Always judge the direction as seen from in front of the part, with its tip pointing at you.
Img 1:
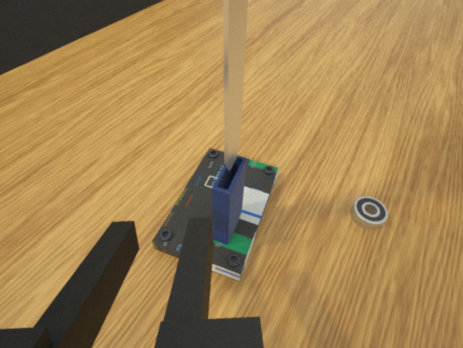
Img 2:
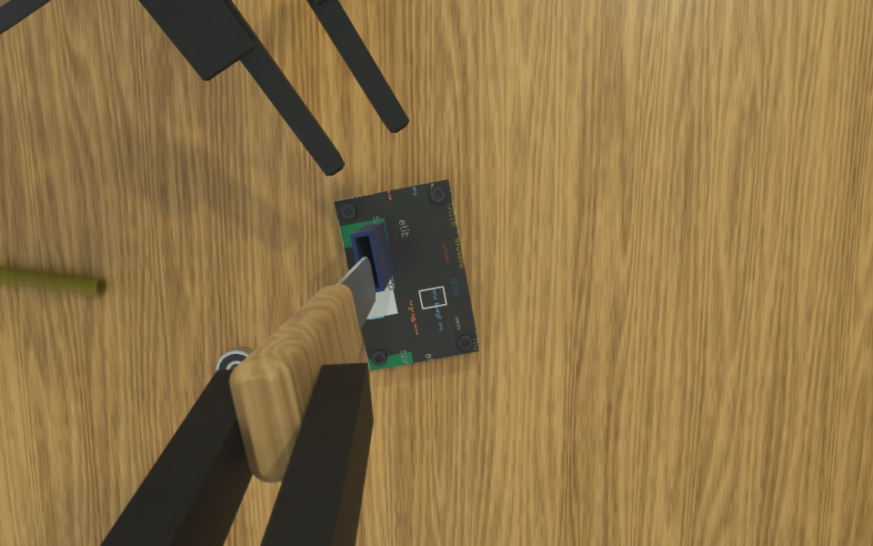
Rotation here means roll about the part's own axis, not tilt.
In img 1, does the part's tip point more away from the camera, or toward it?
Away
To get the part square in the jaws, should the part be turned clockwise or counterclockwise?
Counterclockwise
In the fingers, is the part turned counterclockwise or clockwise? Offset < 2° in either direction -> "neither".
Clockwise
